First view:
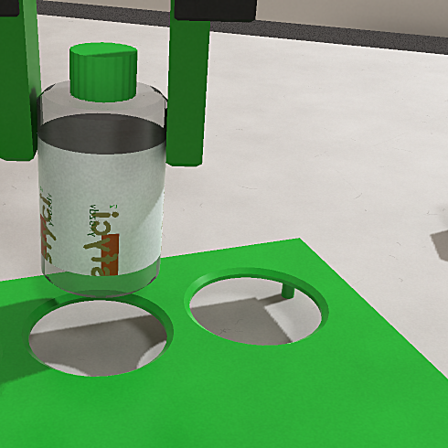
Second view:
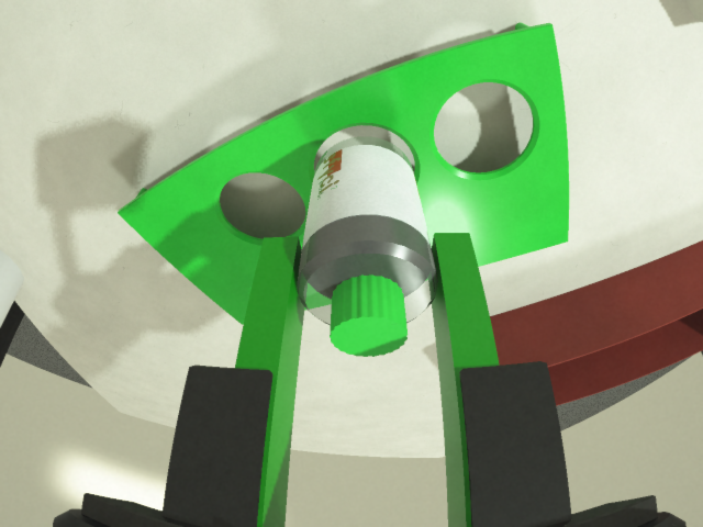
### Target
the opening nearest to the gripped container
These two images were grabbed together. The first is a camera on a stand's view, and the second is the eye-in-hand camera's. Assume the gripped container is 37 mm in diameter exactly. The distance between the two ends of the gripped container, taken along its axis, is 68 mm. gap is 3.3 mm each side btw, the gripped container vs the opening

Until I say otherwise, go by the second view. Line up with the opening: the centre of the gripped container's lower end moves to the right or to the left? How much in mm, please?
0 mm
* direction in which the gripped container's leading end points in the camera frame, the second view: [0.01, -0.73, 0.69]
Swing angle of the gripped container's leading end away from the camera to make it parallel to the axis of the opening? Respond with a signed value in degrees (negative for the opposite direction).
-2
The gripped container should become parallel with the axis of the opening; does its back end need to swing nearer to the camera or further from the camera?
further
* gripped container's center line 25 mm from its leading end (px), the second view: [365, 220]
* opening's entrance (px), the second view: [364, 172]
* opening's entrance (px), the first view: [97, 329]
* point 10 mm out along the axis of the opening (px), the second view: [364, 186]
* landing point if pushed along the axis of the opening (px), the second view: [363, 155]
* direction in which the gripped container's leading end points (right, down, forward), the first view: [-0.03, 0.88, 0.47]
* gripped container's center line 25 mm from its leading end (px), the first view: [101, 197]
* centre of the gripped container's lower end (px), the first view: [100, 271]
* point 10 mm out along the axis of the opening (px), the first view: [97, 302]
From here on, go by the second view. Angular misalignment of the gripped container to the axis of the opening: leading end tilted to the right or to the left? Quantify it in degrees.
1 deg left
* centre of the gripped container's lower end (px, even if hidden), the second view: [363, 178]
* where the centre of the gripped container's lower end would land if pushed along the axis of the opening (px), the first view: [101, 314]
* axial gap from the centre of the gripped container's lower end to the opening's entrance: 16 mm
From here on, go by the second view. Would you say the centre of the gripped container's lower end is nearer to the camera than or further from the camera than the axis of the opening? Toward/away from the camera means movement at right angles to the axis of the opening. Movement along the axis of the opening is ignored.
nearer
